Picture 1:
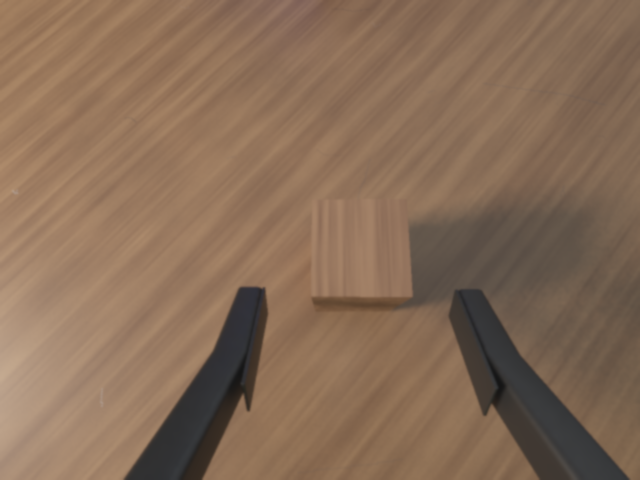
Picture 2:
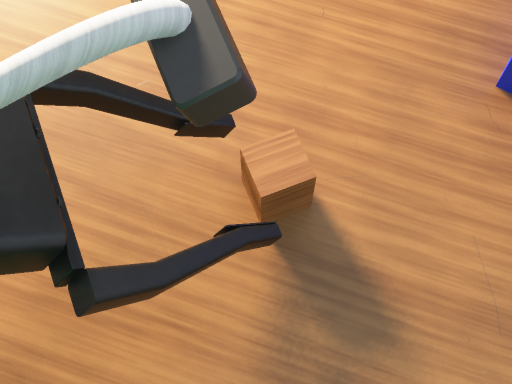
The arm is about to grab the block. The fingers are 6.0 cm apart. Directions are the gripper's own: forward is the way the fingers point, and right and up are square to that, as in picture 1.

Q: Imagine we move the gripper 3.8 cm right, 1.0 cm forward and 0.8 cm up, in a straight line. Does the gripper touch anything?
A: Yes

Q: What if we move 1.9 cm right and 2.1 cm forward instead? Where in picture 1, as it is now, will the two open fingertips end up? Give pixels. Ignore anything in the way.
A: [325, 262] and [488, 263]

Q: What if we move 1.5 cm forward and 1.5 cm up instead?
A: [269, 237] and [448, 239]

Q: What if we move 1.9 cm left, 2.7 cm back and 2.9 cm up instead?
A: [157, 286] and [422, 289]

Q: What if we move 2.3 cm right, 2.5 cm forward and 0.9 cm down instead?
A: [334, 273] and [488, 274]

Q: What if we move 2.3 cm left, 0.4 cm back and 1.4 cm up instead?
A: [185, 273] and [384, 275]

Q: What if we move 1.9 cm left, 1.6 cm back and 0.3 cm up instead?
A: [194, 329] and [402, 332]
